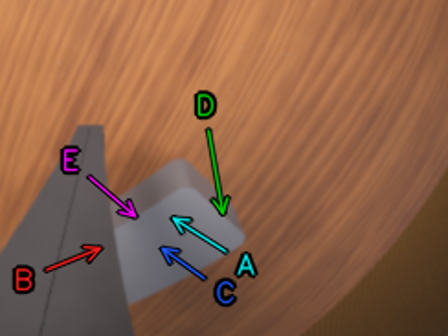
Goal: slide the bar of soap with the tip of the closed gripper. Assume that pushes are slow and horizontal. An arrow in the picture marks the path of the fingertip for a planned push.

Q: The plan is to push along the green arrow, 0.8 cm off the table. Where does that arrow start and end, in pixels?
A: From (208, 130) to (222, 213)

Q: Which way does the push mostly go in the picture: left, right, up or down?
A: down

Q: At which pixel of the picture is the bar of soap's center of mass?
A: (151, 239)

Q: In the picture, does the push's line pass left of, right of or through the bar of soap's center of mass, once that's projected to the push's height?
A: Right of it

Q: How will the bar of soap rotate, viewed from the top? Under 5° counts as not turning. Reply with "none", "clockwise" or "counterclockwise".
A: clockwise
